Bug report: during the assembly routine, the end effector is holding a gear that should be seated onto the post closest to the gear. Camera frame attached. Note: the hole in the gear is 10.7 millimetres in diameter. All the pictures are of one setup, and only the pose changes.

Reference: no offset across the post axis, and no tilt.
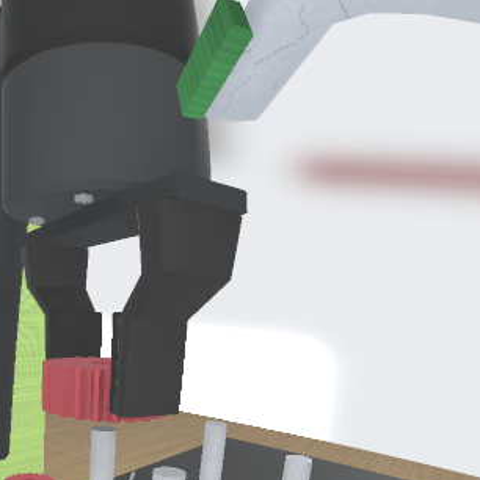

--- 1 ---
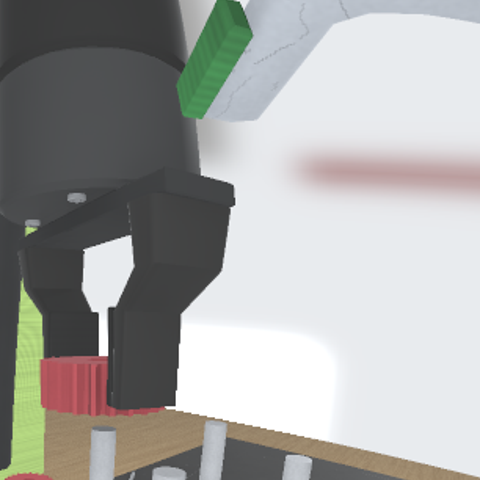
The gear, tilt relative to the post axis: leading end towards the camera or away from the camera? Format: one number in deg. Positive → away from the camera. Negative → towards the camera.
-1.5
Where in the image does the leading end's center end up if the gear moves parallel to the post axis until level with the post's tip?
[102, 426]

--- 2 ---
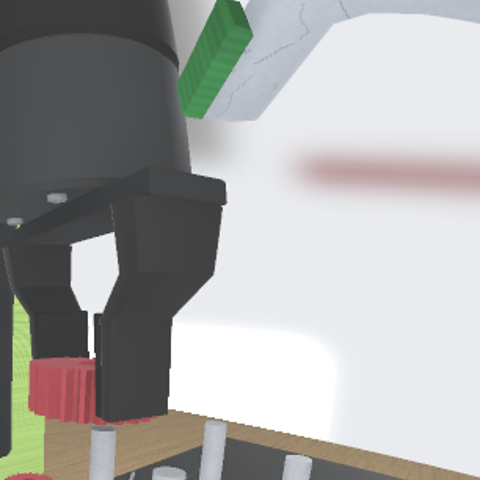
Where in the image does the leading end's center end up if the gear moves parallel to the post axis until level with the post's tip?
[92, 430]

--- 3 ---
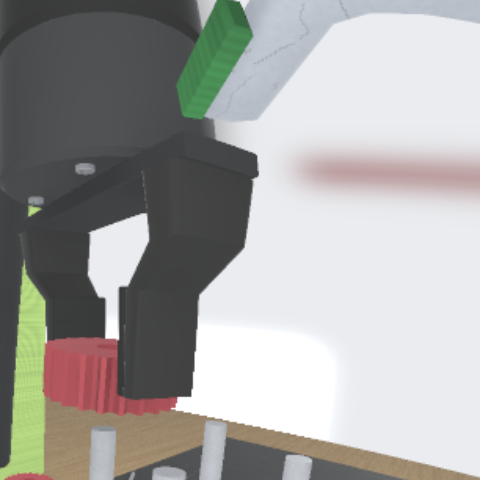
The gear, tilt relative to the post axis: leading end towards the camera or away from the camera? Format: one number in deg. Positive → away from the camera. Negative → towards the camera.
4.5
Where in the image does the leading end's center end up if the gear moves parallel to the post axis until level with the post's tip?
[108, 435]

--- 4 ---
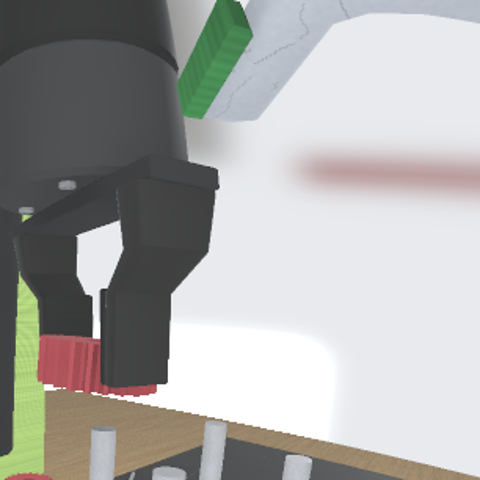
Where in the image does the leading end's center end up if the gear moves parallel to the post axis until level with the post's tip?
[95, 422]

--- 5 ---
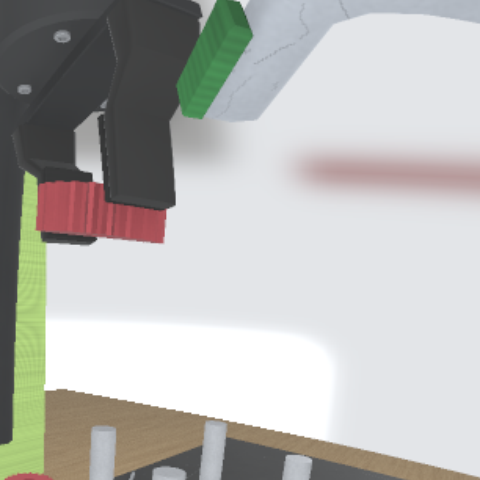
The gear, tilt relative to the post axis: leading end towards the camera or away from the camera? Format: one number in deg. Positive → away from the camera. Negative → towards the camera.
7.9
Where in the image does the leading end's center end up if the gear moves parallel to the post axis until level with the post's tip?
[95, 426]

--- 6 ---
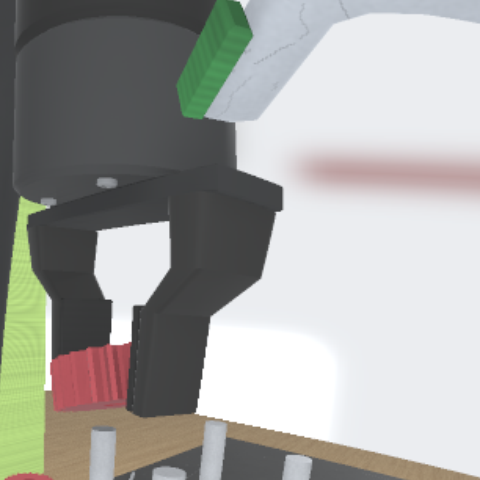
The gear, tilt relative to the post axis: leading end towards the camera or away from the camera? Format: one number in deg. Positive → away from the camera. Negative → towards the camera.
-14.4
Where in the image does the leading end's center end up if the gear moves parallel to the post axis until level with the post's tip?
[119, 435]

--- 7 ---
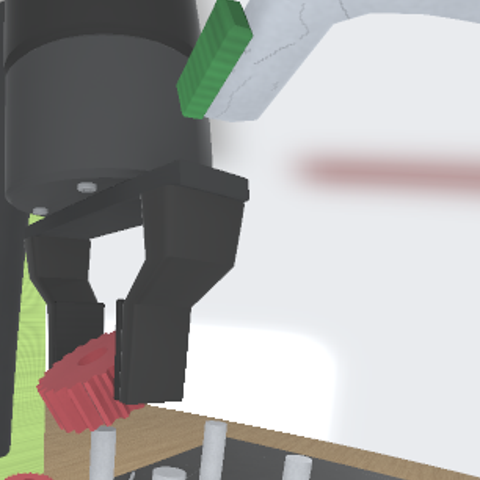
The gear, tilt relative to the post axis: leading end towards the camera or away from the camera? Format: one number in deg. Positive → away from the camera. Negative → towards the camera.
14.3
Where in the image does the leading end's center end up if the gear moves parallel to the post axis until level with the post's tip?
[112, 428]
